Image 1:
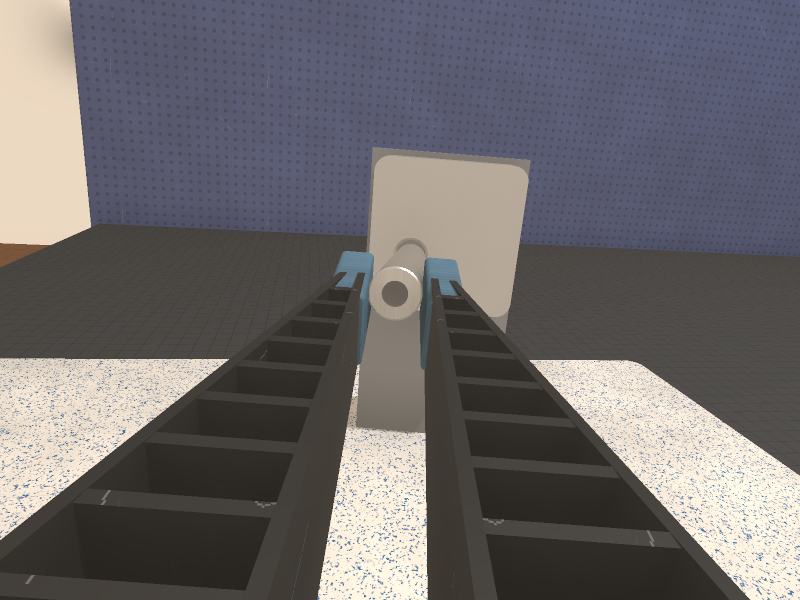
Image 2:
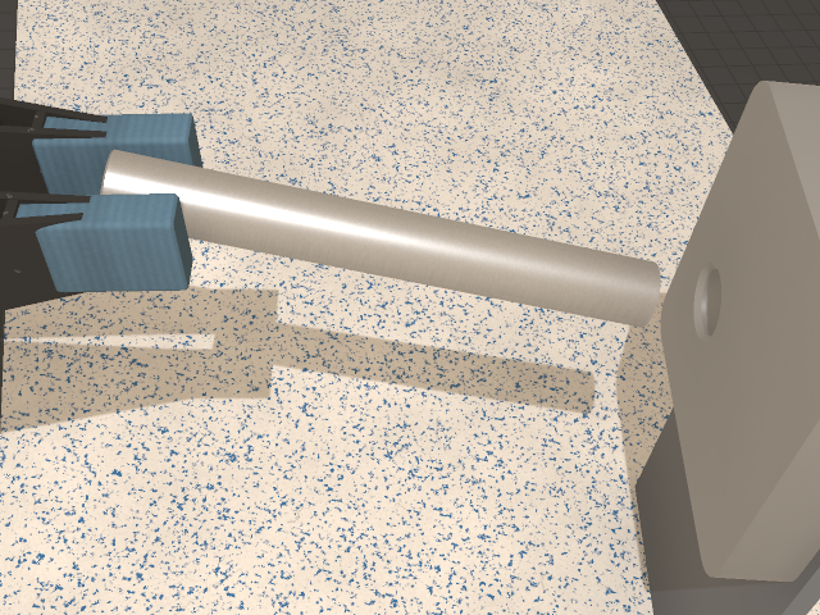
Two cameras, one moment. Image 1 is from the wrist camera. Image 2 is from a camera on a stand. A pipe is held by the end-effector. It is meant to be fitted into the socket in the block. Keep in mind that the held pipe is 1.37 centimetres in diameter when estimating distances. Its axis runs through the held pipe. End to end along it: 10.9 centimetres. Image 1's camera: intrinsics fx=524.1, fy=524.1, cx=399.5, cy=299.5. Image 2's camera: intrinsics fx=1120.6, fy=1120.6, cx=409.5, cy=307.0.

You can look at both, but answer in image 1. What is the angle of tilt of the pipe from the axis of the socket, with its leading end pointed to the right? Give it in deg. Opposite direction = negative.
+1

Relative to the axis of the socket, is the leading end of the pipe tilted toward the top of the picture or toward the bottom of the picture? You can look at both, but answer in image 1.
Down

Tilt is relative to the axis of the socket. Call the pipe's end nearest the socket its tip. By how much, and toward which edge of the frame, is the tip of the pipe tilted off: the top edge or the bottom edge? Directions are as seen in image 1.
8° toward the bottom edge
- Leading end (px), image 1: (410, 258)
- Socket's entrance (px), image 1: (410, 254)
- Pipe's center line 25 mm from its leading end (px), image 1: (408, 263)
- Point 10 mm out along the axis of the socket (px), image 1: (410, 259)
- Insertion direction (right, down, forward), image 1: [0.04, -0.29, 0.96]
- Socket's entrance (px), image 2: (707, 301)
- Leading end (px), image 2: (646, 294)
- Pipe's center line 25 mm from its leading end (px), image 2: (530, 270)
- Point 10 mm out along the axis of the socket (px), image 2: (659, 298)
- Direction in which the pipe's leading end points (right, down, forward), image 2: [0.97, 0.19, 0.16]
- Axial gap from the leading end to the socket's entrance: 1.30 cm
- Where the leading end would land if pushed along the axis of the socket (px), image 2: (708, 299)
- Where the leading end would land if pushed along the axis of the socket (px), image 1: (410, 253)

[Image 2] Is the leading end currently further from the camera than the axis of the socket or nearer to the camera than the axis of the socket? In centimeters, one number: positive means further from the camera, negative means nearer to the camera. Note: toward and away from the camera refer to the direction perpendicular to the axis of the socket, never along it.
-0.06
